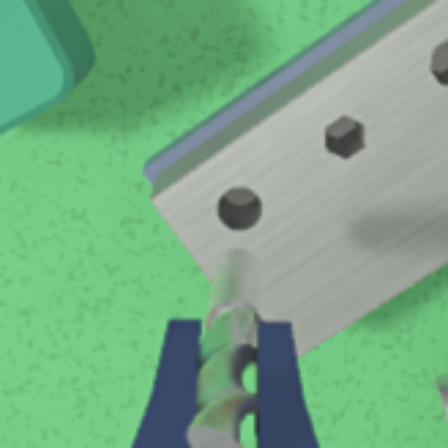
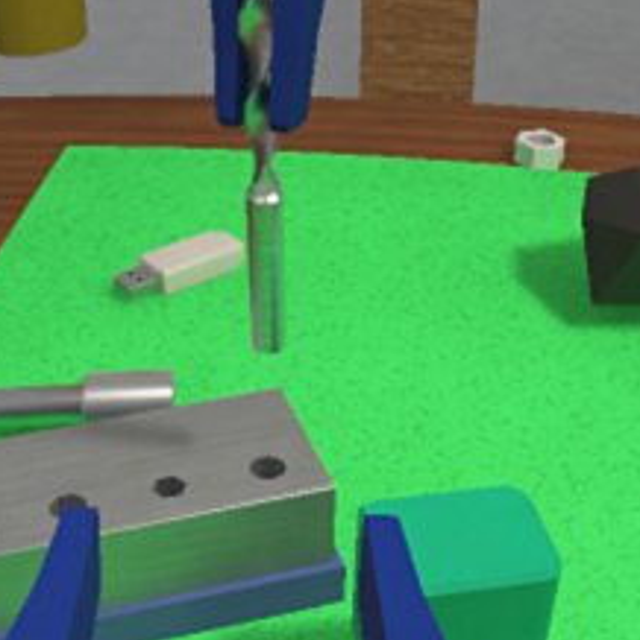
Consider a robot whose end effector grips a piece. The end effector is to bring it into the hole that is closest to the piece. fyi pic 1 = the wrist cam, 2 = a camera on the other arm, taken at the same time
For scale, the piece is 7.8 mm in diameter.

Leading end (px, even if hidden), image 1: [239, 270]
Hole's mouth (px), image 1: [239, 209]
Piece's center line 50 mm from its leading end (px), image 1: [231, 347]
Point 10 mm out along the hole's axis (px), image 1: [239, 221]
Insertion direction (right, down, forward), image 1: [0.03, -0.33, 0.94]
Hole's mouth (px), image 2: [267, 467]
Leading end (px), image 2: [269, 346]
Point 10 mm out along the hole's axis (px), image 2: [267, 433]
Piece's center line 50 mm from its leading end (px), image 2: [262, 148]
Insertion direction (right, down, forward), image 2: [0.04, 0.75, 0.66]
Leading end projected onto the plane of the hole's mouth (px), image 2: [270, 460]
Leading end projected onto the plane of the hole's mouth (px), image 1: [240, 223]
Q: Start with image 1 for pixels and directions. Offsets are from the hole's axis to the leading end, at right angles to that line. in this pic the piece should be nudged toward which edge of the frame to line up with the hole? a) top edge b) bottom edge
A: a
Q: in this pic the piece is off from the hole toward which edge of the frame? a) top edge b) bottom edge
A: b
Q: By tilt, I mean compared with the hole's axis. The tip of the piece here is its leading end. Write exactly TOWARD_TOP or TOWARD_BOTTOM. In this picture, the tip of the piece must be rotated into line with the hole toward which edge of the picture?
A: TOWARD_TOP
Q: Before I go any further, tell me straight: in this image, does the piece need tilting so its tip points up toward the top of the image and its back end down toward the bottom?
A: Yes
